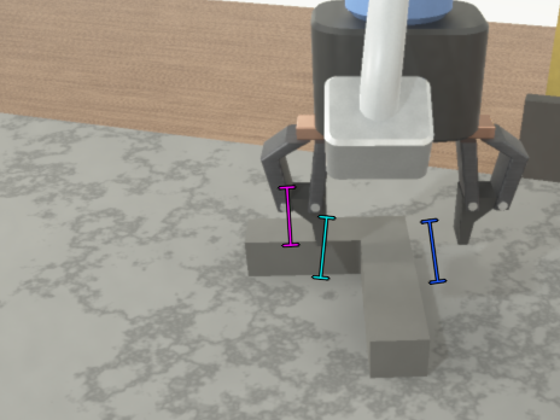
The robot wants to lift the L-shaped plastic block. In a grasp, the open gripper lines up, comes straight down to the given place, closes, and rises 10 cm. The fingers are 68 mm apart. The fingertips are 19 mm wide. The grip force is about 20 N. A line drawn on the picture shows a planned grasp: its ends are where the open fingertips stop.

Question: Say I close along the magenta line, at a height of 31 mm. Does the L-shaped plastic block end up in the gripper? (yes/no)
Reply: no
